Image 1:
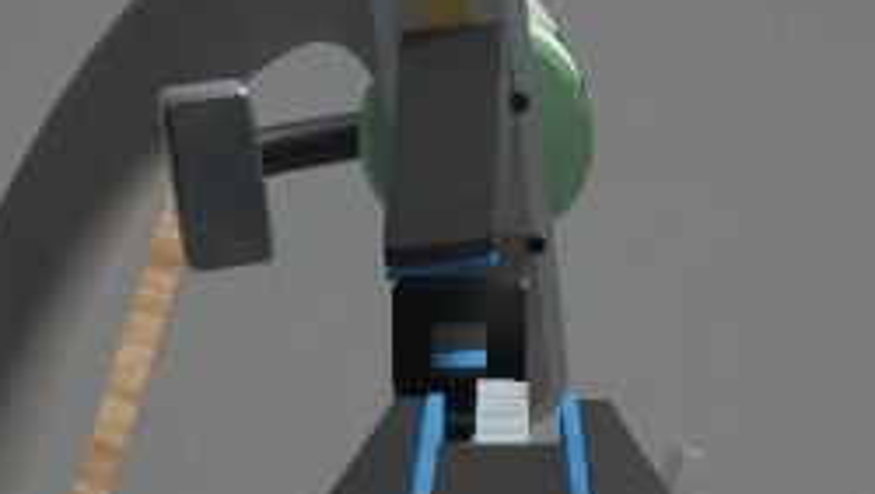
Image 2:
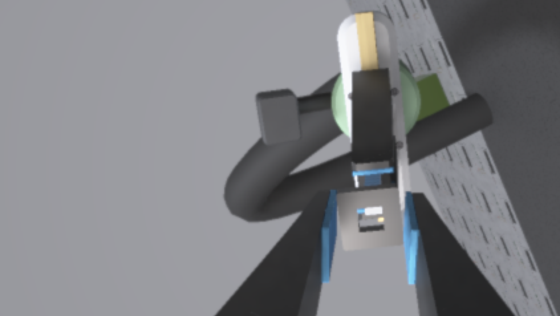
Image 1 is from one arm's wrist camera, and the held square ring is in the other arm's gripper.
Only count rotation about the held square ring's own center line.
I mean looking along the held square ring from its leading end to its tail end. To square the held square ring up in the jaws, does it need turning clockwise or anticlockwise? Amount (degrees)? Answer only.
anticlockwise, 7°

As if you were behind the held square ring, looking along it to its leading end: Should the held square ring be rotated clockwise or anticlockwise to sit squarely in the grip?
clockwise

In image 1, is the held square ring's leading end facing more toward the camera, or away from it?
toward
